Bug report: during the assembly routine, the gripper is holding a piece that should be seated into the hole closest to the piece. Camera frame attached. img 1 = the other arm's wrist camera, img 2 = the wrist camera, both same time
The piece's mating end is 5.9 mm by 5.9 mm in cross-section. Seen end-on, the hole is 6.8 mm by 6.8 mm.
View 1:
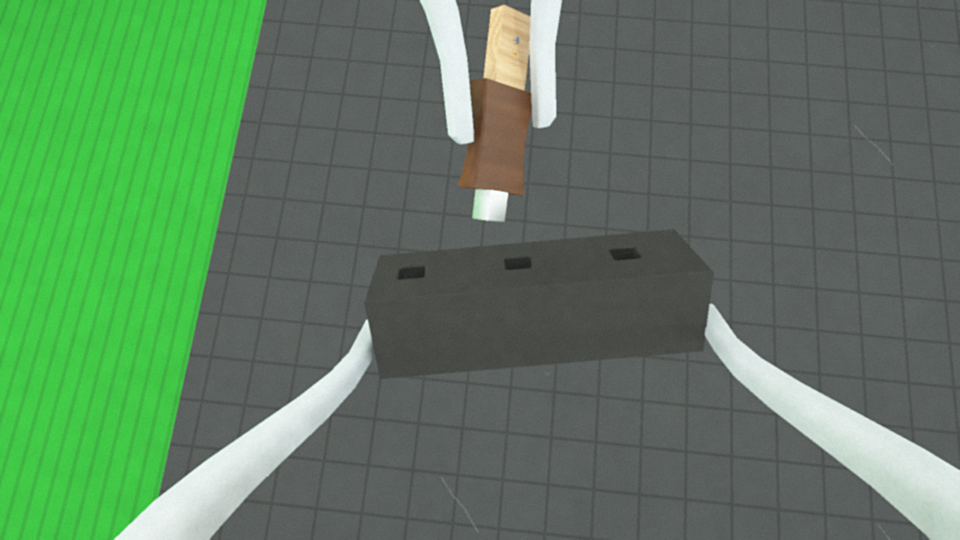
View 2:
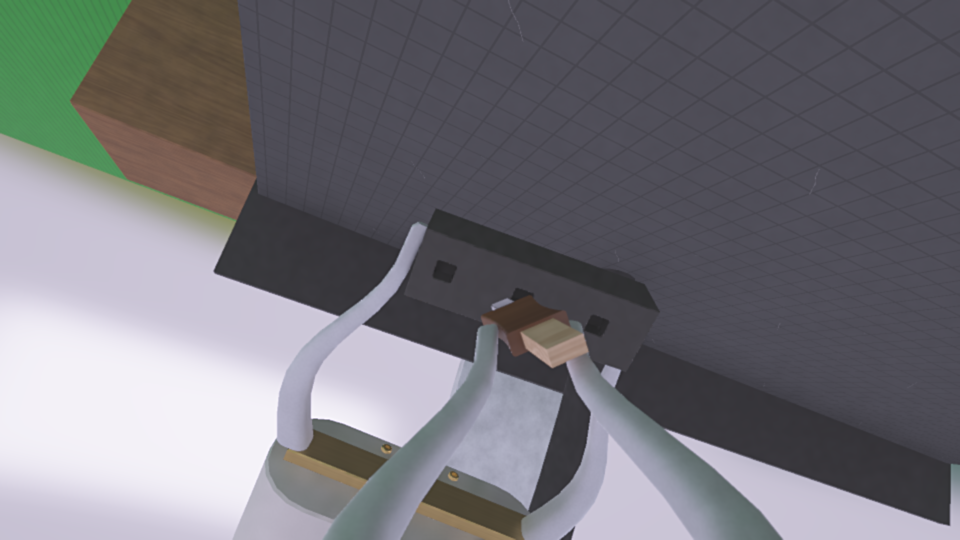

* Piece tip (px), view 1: [488, 220]
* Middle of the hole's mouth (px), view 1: [518, 262]
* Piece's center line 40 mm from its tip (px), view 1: [508, 51]
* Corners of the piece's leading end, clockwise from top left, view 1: [471, 218], [489, 220], [505, 222], [487, 220]
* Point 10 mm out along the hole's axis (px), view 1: [515, 226]
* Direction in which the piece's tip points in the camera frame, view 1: [-0.11, 0.99, 0.10]
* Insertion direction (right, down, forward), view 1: [0.08, 0.88, 0.46]
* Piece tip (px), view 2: [502, 310]
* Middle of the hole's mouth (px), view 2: [521, 299]
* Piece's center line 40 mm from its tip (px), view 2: [552, 341]
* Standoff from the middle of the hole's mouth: 12.3 mm
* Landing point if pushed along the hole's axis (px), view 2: [502, 293]
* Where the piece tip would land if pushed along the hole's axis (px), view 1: [492, 265]
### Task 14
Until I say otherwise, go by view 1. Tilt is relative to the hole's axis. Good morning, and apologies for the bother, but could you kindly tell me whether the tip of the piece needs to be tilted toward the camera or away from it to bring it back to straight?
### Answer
Away
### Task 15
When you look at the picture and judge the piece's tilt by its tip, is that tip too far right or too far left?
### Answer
The tip is too far left.
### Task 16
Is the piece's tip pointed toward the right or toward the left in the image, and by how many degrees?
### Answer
Toward the left, 11°
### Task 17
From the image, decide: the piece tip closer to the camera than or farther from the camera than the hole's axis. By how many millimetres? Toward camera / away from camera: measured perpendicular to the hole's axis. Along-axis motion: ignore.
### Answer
Closer, 0.4 mm
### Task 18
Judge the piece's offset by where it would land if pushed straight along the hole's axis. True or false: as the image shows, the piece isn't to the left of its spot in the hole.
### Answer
False
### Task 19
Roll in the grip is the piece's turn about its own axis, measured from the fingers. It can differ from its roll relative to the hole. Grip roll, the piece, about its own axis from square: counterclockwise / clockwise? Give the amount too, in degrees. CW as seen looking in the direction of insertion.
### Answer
Counterclockwise, 15 deg
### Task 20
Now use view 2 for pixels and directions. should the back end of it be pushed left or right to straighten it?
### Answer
left
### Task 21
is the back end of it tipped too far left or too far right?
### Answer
right
